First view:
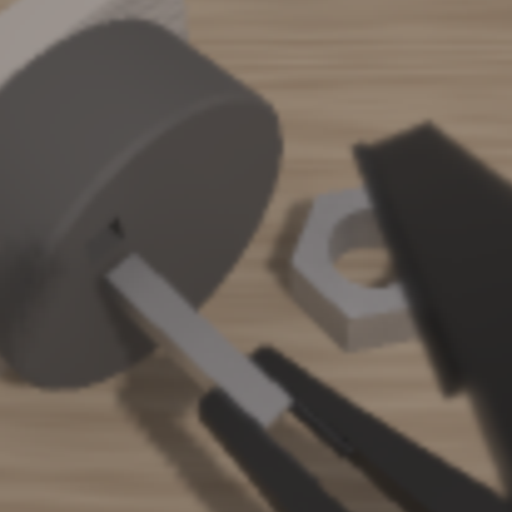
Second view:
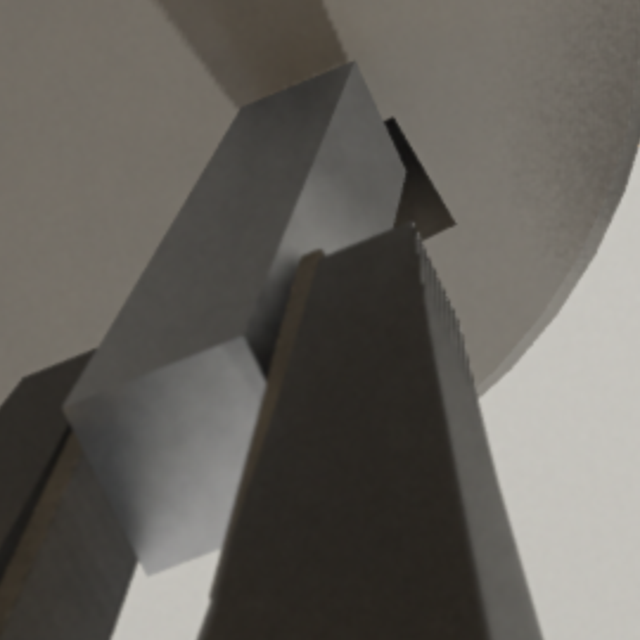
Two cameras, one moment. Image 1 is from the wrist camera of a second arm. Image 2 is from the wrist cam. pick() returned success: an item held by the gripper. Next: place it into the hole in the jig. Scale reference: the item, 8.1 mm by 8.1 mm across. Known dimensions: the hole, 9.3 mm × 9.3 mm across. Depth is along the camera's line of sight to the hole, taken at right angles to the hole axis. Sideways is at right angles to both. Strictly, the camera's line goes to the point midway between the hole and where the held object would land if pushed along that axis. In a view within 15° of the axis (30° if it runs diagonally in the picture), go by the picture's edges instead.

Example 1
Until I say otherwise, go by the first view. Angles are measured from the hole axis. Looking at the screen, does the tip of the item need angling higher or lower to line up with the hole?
Lower
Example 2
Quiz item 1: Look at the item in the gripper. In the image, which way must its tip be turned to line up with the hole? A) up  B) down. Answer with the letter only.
B
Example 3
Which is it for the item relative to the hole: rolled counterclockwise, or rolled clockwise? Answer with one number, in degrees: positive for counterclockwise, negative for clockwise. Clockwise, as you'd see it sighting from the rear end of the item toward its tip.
-4
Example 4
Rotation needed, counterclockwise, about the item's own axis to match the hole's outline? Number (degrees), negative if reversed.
4
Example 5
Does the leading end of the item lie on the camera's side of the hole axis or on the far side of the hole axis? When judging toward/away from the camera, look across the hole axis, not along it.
far side
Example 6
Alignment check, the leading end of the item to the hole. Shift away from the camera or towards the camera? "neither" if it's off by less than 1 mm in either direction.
towards
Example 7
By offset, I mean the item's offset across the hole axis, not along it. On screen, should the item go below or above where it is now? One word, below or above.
above
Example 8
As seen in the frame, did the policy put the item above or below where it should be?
Below
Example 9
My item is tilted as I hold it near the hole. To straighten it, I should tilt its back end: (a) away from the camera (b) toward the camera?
b
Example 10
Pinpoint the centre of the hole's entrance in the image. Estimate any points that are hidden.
[104, 242]
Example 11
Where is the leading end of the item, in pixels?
[119, 272]
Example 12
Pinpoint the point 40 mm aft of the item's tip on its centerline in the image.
[258, 405]
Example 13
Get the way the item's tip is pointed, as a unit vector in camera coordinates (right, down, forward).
[-0.71, -0.61, 0.35]
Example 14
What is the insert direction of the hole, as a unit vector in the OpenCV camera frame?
[-0.71, -0.51, 0.49]
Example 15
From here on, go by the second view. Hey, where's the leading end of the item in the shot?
[323, 139]
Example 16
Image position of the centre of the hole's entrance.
[365, 200]
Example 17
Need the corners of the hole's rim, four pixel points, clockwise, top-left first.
[272, 175], [393, 116], [457, 224], [338, 281]
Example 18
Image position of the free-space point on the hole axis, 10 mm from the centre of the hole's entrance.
[363, 273]
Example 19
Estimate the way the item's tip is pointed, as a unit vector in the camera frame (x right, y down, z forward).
[0.04, -0.19, 0.98]
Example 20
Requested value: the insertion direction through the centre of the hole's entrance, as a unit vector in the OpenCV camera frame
[-0.04, -0.33, 0.94]
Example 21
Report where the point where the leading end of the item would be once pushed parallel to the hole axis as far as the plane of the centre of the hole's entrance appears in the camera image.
[325, 114]
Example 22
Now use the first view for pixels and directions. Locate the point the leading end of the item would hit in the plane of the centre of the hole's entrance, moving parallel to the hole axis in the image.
[106, 261]
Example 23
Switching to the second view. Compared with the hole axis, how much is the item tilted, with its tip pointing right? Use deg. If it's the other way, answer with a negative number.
5
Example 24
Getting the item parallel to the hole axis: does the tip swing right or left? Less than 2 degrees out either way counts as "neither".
left
